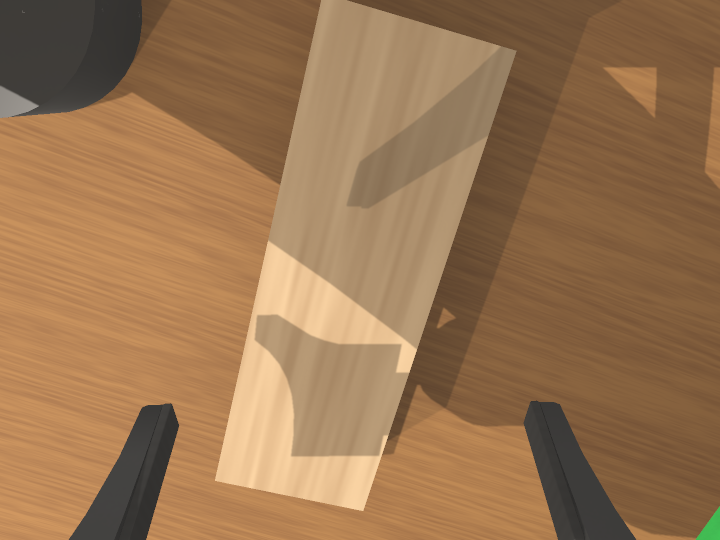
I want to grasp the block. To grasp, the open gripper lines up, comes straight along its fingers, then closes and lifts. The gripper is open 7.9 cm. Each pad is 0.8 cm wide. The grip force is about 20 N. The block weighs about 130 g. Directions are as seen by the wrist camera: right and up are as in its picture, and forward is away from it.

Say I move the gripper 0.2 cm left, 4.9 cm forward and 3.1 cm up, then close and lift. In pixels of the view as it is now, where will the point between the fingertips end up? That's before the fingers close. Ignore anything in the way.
(347, 274)

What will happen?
It's held firmly, and lifts cleanly.
